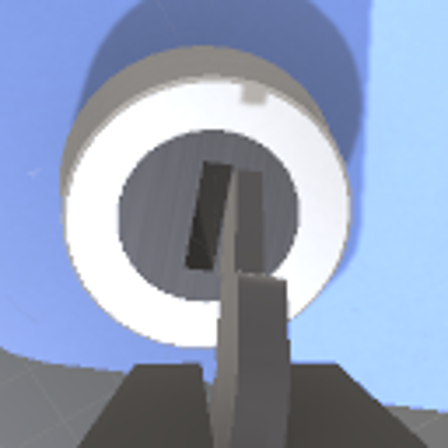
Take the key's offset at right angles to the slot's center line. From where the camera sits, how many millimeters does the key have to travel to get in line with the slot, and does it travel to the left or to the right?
3 mm, to the left
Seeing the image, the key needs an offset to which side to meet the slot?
The left
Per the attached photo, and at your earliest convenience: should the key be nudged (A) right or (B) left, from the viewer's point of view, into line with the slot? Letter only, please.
B
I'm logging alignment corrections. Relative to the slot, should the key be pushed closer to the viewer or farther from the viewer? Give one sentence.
It should be pushed farther from the viewer.
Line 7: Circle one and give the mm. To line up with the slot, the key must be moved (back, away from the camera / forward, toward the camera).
Back, away from the camera, 4 mm
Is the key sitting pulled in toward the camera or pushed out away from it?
Pulled in toward the camera, 4 mm.
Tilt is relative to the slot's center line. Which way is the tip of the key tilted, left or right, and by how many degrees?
Right, 7 degrees
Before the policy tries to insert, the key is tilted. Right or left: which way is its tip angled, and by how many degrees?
Right, 7 degrees
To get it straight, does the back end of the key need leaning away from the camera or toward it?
Toward the camera
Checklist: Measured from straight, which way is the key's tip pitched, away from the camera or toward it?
The tip is pitched 3° toward the camera.
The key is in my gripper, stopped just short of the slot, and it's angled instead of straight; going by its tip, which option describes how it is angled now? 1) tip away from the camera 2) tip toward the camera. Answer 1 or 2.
2
